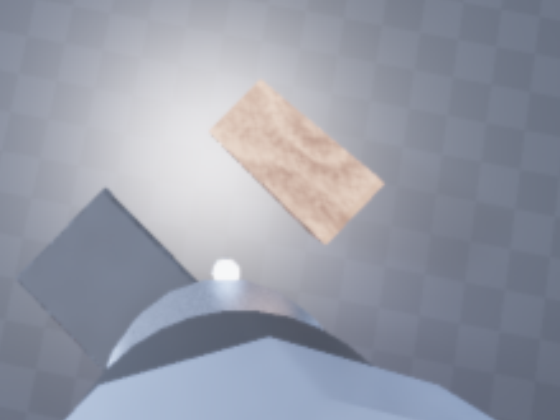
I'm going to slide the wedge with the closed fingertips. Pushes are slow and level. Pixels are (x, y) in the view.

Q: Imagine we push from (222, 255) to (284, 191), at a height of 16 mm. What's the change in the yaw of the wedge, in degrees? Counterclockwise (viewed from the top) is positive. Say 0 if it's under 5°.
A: 0
